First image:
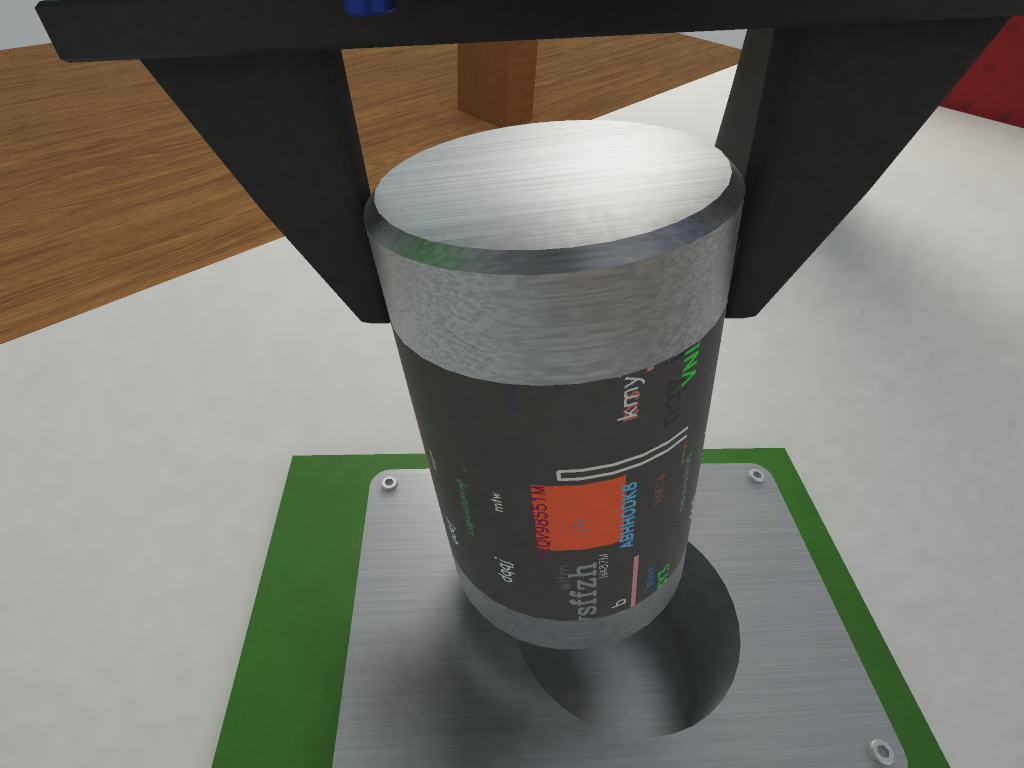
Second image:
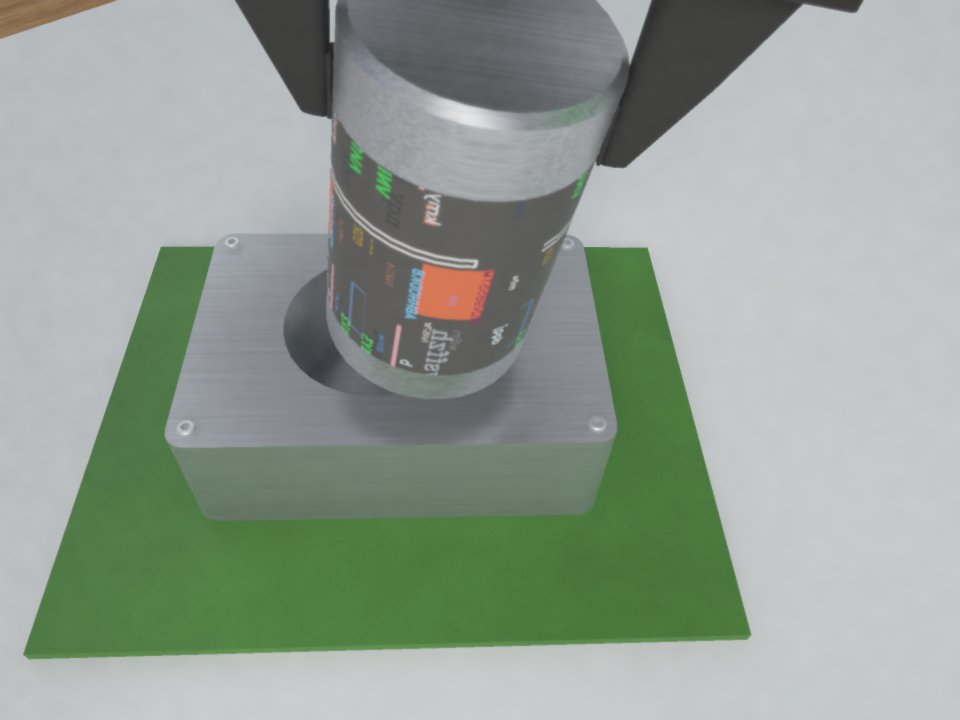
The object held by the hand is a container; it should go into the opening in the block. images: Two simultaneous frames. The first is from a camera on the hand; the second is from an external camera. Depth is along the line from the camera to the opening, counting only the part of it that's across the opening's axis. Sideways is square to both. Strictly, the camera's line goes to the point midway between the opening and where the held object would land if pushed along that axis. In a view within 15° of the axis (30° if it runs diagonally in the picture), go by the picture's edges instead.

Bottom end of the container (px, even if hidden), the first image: [567, 542]
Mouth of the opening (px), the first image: [624, 608]
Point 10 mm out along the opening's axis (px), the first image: [632, 589]
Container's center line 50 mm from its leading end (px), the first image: [558, 380]
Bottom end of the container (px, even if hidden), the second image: [426, 318]
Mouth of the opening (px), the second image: [379, 320]
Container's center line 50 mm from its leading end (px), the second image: [454, 182]
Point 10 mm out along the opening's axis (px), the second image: [376, 297]
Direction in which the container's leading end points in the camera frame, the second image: [-0.18, 0.55, 0.81]
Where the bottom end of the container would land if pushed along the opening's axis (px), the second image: [427, 348]
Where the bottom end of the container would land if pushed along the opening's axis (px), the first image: [561, 569]
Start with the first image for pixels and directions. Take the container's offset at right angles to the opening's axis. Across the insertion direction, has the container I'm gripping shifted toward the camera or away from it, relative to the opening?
It has shifted away from the camera.
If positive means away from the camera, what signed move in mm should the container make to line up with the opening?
-3.6 mm
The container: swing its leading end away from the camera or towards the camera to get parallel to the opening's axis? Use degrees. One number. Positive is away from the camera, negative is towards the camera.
2
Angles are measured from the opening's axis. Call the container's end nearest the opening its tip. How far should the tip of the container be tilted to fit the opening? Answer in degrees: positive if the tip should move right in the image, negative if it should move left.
-10°
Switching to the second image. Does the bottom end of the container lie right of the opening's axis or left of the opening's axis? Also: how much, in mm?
Right, 13.4 mm
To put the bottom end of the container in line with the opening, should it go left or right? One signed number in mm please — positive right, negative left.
-13.4
